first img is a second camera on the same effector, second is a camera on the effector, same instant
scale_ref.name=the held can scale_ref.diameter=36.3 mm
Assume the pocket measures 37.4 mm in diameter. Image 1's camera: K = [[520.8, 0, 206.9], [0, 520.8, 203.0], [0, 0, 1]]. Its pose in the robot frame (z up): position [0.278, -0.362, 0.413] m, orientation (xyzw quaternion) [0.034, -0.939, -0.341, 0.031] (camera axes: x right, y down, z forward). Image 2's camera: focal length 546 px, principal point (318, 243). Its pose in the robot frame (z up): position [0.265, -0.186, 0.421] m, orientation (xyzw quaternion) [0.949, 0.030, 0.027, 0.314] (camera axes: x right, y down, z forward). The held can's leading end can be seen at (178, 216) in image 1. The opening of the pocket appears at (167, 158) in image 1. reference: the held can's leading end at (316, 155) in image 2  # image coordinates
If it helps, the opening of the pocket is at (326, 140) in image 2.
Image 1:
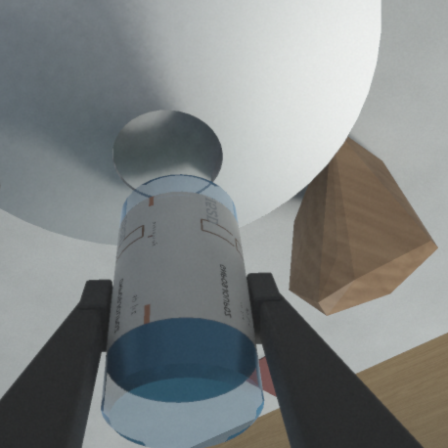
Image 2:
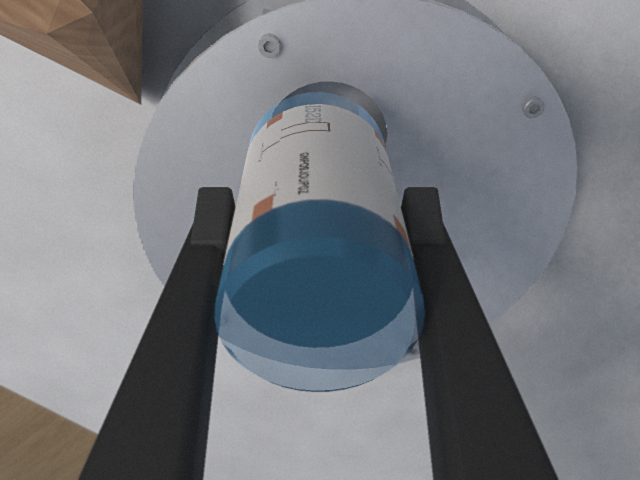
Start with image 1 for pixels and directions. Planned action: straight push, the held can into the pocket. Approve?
No. Move the held can 4.0 mm left and 6.4 mm towards the camera. Then guide it straight in.
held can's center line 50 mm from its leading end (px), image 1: (182, 354)
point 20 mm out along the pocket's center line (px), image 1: (166, 195)
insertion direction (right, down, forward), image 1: [-0.03, -0.64, 0.77]
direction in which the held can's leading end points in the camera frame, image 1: [-0.06, -0.65, 0.76]
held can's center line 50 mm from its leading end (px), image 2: (318, 272)
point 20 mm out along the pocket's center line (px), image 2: (329, 172)
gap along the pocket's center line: 22.1 mm
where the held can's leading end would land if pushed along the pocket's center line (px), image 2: (314, 120)
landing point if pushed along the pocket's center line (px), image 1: (179, 174)
